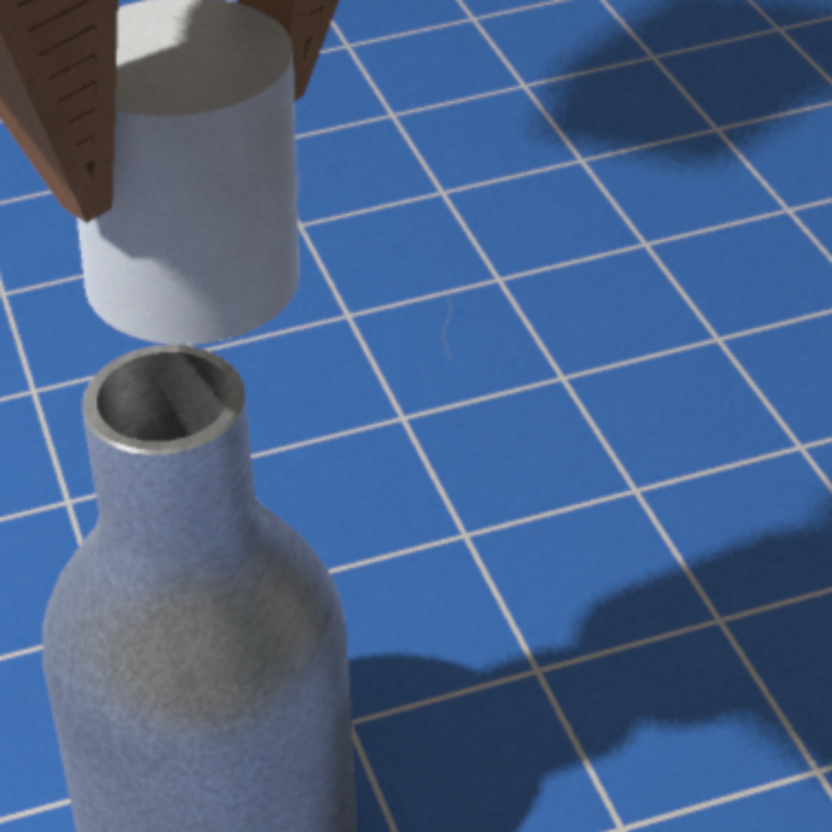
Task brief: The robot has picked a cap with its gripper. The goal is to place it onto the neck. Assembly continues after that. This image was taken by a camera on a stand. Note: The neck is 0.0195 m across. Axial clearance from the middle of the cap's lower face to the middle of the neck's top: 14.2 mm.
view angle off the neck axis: 49°
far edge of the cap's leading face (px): (184, 218)
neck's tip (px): (163, 395)

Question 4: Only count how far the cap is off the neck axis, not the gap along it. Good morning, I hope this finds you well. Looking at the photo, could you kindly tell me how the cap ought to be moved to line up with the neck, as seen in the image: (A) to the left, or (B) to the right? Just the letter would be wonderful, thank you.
A

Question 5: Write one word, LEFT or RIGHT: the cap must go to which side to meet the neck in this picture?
LEFT
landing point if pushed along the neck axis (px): (202, 371)
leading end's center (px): (192, 279)

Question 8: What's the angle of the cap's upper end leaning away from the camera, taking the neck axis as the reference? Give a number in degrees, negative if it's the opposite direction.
1

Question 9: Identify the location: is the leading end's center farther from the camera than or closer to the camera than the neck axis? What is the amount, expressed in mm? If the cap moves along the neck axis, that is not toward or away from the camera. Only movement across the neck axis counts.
farther, 3.6 mm
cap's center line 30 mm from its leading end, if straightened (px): (168, 58)
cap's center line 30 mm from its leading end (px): (176, 54)
